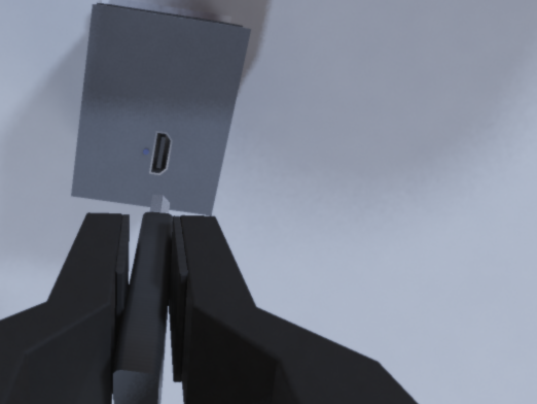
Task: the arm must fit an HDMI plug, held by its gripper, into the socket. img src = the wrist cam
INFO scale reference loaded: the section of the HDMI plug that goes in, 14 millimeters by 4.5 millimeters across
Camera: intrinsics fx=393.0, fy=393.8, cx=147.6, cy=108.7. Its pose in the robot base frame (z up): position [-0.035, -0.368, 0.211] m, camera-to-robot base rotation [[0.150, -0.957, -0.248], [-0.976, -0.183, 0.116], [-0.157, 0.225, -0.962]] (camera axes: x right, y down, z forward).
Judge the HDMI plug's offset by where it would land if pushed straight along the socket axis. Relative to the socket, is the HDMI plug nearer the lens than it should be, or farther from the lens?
Farther
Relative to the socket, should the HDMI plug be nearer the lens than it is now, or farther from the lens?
Nearer
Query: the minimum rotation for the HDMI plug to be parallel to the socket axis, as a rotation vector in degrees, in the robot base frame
[5, 7, 1]
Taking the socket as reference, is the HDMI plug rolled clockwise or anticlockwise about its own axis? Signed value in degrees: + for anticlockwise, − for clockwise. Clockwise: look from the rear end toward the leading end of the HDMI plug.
7
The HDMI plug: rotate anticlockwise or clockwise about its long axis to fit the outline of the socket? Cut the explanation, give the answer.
clockwise
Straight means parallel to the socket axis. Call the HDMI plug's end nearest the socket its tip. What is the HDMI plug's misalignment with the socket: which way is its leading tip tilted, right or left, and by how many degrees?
Right, 6 degrees
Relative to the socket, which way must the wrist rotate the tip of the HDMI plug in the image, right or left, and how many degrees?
Left, 6 degrees
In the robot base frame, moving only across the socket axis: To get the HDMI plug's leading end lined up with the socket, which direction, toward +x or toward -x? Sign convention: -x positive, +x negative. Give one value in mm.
-6.2
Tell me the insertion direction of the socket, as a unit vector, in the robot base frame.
[0.00, 0.15, -0.99]
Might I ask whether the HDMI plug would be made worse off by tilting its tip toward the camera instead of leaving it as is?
Yes
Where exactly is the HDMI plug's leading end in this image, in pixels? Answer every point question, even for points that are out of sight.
[160, 217]
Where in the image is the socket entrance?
[161, 153]
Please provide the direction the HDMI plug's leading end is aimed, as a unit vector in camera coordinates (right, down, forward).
[0.11, -0.36, 0.93]
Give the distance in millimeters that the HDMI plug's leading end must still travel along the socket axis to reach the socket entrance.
30.5 mm
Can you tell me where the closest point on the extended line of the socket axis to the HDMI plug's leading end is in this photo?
[164, 195]
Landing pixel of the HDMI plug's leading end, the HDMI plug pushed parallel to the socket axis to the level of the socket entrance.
[158, 170]
